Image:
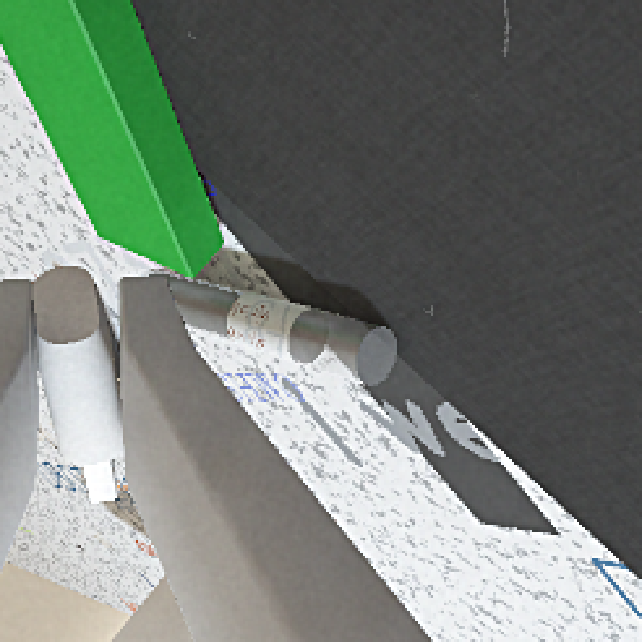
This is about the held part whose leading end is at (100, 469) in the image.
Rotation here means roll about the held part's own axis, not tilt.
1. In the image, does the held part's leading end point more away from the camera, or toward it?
Away
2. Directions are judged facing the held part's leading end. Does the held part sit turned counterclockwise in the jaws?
No
